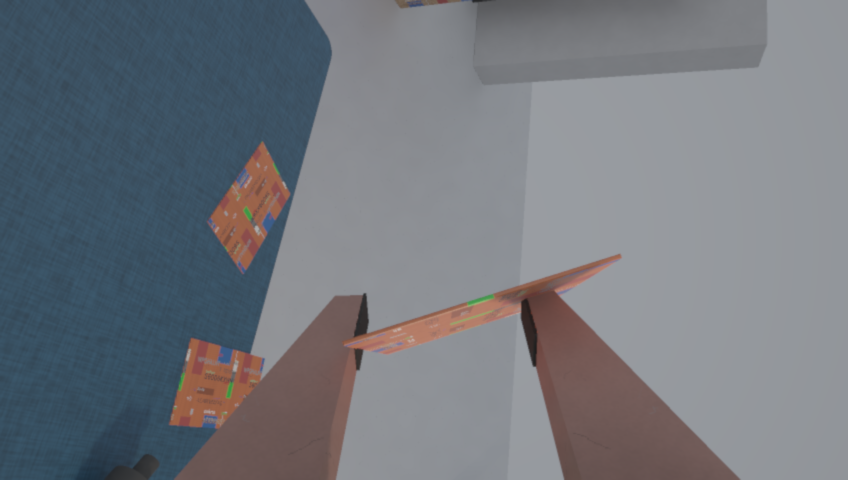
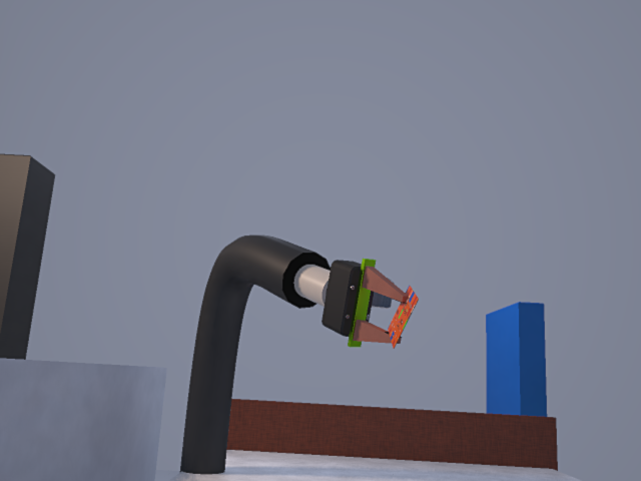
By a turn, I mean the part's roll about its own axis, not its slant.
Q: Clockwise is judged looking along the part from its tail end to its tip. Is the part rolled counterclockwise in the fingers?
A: yes
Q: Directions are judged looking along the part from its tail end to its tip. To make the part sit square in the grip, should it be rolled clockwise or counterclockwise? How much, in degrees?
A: clockwise, 16.0°
